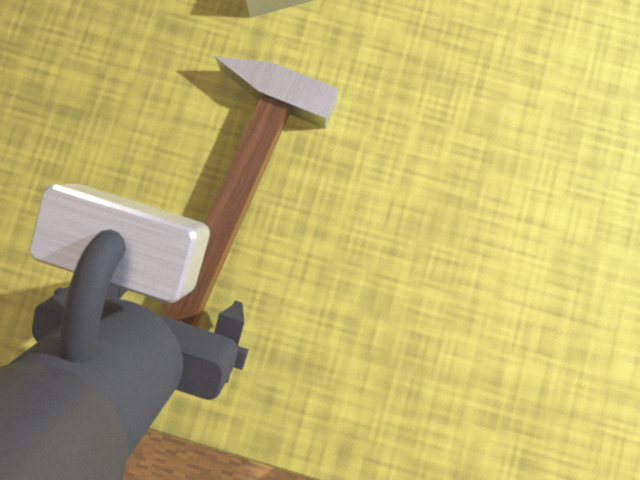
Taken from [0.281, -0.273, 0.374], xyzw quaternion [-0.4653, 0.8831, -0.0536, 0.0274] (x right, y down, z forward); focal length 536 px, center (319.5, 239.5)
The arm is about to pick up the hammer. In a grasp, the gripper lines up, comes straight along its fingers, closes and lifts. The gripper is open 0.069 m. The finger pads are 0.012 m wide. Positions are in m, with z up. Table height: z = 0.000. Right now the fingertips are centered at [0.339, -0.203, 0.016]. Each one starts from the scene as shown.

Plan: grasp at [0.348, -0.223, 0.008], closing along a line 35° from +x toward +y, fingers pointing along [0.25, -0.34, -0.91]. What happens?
It swings in the fingers, since they grip too far from its center of mass.

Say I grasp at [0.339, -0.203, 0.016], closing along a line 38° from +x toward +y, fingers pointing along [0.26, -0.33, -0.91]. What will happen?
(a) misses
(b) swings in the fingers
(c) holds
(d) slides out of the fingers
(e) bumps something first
b

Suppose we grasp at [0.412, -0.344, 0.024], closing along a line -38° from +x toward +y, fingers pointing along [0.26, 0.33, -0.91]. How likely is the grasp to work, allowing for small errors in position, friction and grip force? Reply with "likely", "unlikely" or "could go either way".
could go either way

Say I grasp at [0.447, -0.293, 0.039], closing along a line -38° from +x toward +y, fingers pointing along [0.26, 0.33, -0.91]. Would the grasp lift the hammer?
No

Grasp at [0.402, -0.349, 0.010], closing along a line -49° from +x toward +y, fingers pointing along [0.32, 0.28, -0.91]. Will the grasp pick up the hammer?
Yes
